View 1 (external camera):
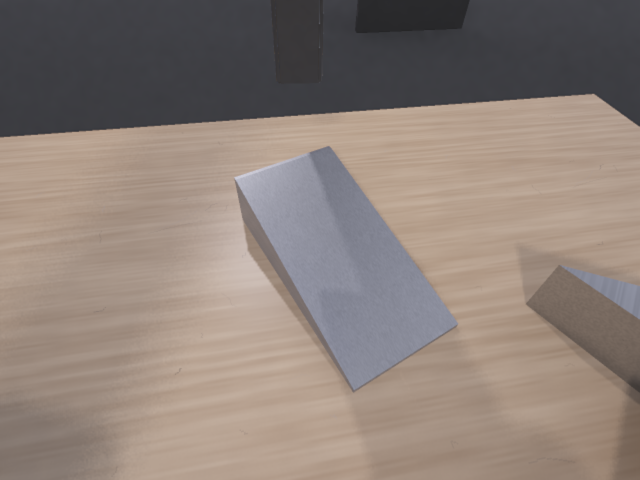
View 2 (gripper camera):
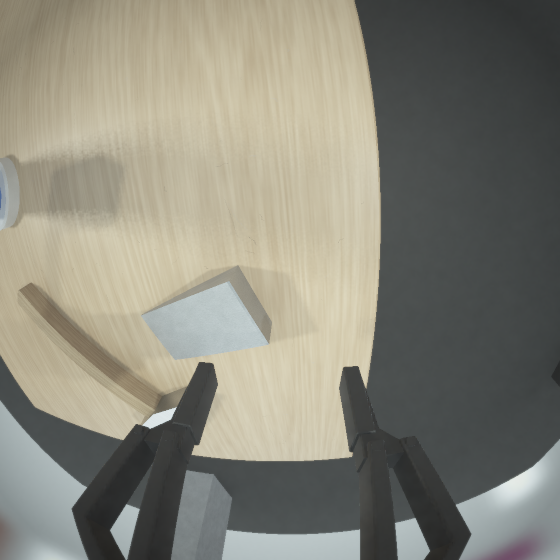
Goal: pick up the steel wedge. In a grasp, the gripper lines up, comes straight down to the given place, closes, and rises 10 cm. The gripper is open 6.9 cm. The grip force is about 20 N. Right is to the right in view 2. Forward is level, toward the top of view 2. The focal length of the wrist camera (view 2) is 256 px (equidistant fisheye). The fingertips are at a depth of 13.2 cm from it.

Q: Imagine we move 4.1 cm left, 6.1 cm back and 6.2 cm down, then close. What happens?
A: The fingers miss it, and close on air.

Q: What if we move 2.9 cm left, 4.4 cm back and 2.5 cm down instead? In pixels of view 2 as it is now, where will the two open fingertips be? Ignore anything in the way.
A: (196, 388) and (287, 395)
